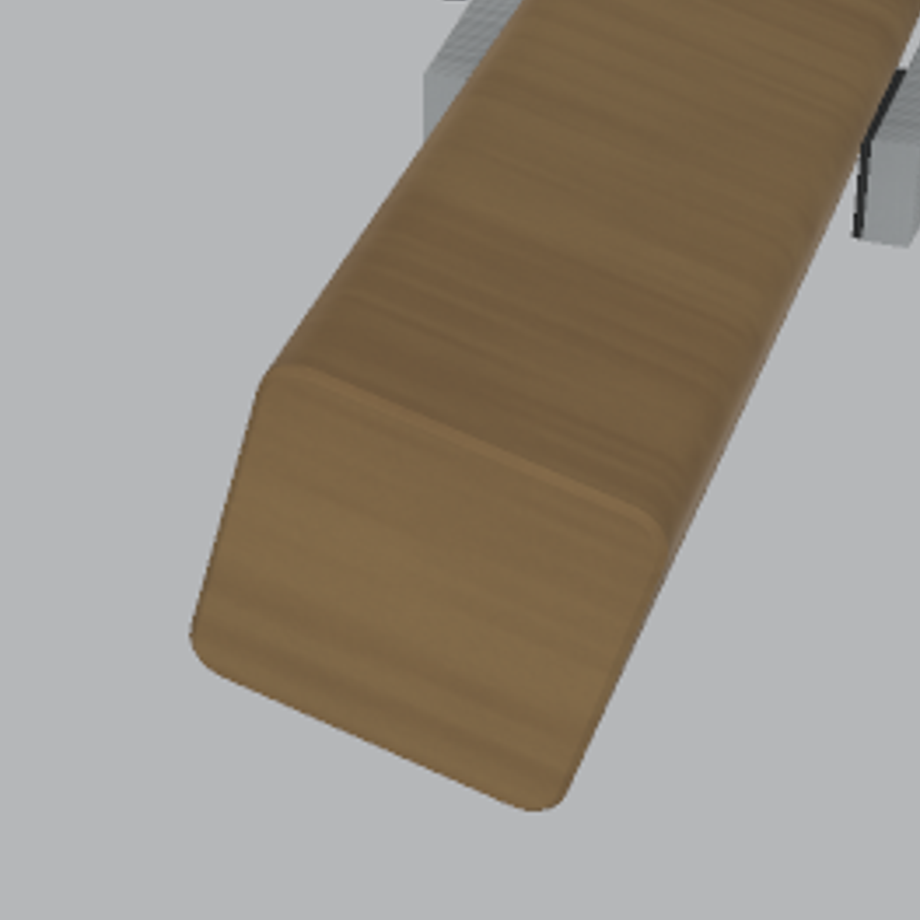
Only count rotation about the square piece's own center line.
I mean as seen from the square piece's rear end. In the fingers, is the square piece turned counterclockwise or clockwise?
Counterclockwise
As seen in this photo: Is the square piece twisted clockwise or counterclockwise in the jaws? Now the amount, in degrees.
16 degrees clockwise
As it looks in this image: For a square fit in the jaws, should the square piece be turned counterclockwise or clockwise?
Counterclockwise
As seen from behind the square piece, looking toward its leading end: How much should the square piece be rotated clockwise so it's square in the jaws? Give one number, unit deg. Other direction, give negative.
+16
